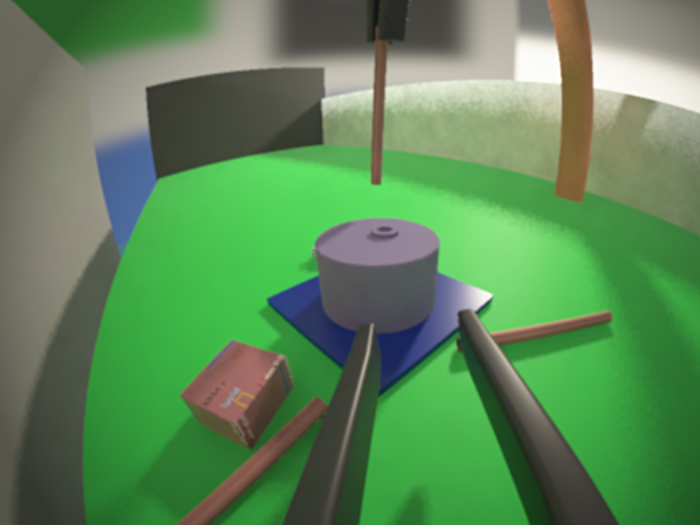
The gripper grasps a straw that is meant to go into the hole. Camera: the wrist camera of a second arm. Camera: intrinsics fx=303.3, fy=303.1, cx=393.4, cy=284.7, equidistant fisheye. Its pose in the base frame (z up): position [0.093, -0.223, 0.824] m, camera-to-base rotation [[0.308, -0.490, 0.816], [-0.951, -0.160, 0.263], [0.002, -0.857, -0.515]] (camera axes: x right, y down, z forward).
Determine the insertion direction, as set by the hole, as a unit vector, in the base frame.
[0.00, 0.00, -1.00]

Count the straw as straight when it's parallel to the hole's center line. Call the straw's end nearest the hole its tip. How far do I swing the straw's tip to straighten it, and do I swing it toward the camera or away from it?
4°, toward the camera

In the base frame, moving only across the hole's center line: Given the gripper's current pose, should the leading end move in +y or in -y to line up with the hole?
-y

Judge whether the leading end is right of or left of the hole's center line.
Left

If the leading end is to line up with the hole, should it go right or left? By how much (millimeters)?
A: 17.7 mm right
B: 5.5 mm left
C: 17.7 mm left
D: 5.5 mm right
D

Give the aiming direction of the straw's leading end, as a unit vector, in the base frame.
[0.05, 0.07, -1.00]

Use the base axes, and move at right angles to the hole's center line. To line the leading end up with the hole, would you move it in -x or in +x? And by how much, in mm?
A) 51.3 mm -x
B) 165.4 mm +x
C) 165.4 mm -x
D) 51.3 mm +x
A

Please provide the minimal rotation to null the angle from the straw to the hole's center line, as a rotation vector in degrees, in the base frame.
[-4, 3, 0]

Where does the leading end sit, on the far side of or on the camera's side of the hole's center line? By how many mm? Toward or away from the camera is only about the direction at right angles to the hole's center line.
Can't tell exactly from this view: probably between 55.0 mm to the far side and 65.0 mm to the far side. I'd look again from closer, or from another side.

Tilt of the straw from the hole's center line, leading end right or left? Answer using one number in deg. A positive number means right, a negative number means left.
-3
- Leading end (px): [376, 183]
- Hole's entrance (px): [384, 229]
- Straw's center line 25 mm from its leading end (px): [377, 152]
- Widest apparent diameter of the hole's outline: 16 px
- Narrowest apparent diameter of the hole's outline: 5 px
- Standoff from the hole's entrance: 16.7 mm
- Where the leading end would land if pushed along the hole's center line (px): [376, 204]
